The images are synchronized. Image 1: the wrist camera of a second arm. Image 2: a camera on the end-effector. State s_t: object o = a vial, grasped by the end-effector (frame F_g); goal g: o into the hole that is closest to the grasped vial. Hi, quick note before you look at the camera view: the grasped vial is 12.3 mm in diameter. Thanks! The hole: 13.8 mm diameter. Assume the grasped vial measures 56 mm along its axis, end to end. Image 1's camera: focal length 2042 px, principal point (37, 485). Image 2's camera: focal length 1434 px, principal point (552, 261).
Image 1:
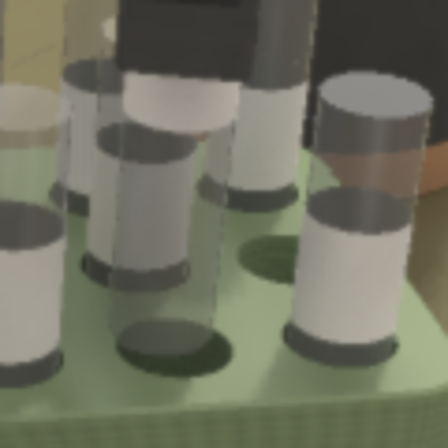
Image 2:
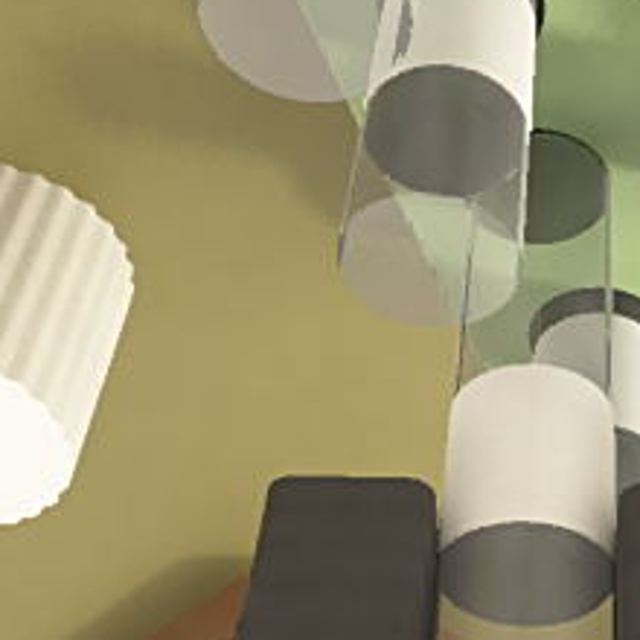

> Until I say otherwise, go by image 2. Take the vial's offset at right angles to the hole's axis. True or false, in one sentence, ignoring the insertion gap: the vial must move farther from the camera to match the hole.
True, it must move farther from the camera.

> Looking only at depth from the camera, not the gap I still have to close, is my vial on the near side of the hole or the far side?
It's on the near side.

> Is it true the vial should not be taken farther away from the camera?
No
